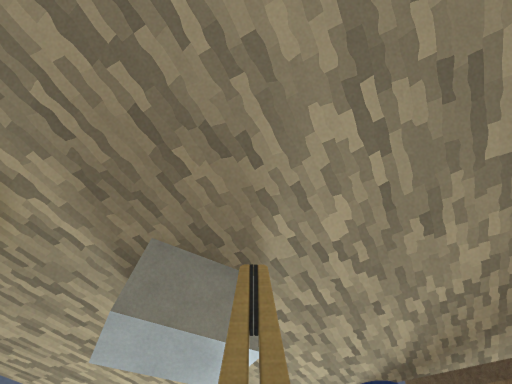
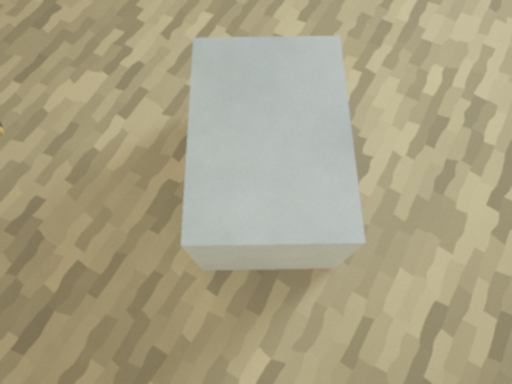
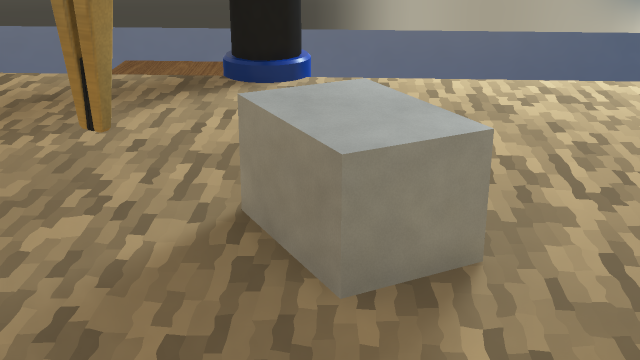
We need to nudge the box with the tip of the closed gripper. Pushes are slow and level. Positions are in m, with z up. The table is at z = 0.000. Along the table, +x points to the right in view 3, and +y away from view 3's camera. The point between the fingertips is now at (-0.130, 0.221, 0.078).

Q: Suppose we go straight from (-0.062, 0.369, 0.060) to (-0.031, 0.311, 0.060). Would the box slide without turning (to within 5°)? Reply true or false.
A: true
